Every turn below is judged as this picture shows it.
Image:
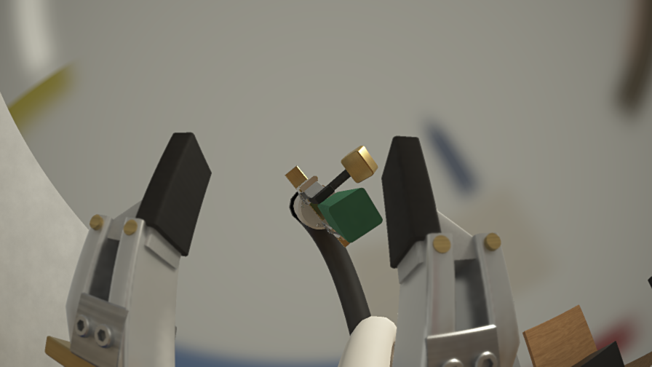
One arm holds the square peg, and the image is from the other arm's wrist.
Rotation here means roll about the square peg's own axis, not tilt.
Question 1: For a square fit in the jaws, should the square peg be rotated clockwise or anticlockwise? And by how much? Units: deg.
anticlockwise, 8 deg

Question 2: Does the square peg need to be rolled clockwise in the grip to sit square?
no
